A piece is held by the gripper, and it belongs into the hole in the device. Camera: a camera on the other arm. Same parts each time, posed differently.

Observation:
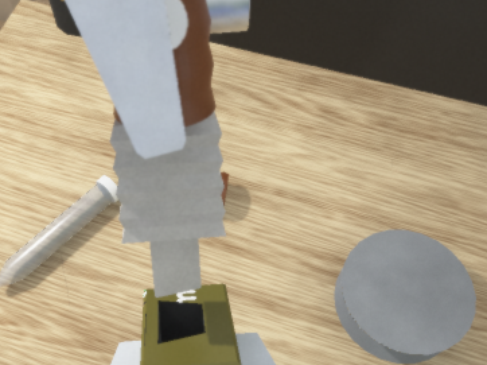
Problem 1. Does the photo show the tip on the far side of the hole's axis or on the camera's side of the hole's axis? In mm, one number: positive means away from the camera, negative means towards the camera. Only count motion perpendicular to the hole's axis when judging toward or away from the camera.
0.0
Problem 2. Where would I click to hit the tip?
(177, 277)
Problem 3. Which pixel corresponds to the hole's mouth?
(180, 319)
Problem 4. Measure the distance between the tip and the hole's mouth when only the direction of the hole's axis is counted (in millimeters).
11.6 mm

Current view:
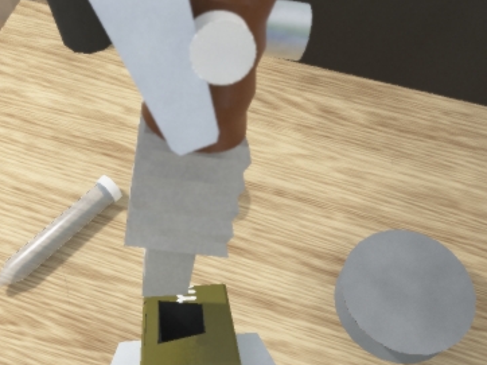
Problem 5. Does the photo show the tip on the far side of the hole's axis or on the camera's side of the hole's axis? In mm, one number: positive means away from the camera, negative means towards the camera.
+0.4
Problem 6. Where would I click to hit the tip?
(164, 277)
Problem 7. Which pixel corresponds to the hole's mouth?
(180, 319)
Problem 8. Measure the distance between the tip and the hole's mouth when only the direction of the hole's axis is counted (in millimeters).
11.8 mm

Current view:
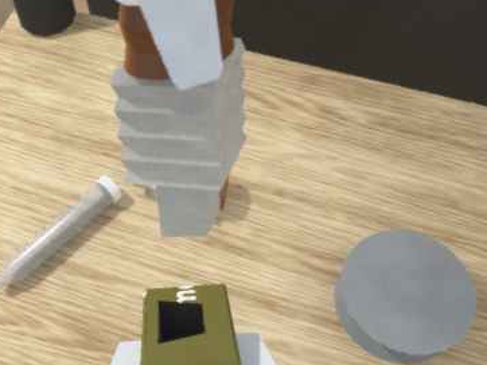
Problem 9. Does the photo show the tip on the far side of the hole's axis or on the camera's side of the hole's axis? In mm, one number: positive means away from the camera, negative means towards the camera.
+7.5
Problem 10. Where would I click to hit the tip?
(193, 221)
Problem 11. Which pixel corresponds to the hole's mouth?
(180, 319)
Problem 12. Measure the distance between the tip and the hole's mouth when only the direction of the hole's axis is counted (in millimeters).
22.3 mm

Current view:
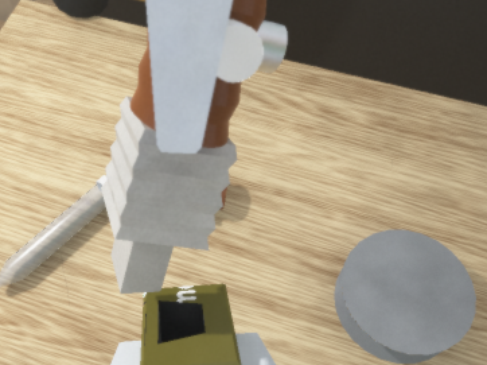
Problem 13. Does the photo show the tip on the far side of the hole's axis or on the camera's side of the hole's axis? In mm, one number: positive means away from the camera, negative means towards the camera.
+6.1
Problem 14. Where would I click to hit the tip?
(135, 276)
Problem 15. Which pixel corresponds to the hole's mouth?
(180, 319)
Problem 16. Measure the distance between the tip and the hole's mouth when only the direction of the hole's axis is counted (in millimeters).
9.3 mm

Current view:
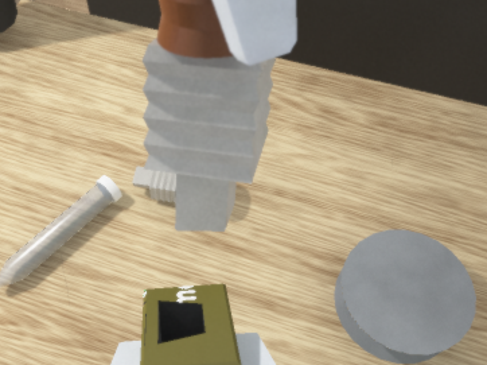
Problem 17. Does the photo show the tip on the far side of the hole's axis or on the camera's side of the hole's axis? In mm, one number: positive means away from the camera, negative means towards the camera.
+0.4
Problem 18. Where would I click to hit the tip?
(207, 215)
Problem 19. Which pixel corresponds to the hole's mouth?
(180, 319)
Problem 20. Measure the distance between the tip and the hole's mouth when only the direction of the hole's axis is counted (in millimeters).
26.9 mm

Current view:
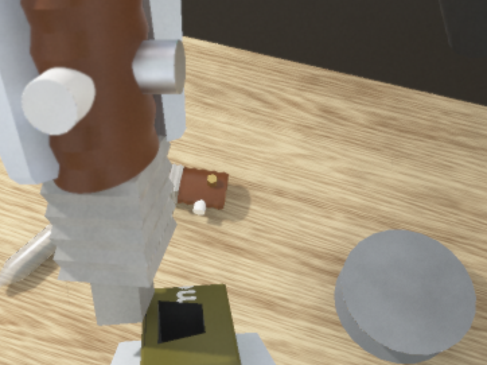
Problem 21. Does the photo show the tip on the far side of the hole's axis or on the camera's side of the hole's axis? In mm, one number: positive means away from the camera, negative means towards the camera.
+6.0
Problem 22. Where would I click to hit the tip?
(128, 306)
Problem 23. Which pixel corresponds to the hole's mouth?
(180, 319)
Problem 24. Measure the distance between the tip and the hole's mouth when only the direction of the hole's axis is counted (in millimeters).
1.4 mm

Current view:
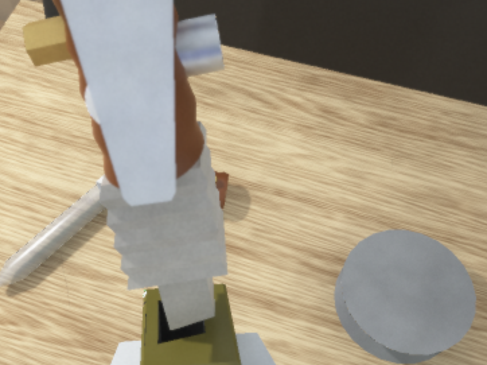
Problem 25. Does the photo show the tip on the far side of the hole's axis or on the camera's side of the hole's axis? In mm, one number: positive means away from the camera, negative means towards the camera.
+0.2
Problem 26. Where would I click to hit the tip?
(193, 304)
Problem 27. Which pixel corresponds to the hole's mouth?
(180, 319)
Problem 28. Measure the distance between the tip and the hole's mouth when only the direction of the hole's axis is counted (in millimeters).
3.8 mm

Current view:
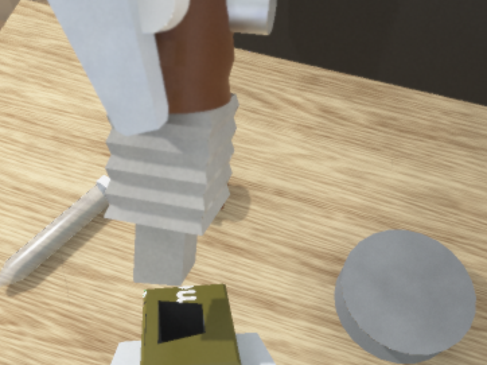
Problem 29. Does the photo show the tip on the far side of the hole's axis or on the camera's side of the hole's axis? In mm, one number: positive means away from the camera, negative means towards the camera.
+0.1
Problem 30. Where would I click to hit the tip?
(166, 271)
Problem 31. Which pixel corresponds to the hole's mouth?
(180, 319)
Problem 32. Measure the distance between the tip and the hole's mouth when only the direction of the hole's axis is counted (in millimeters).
13.4 mm
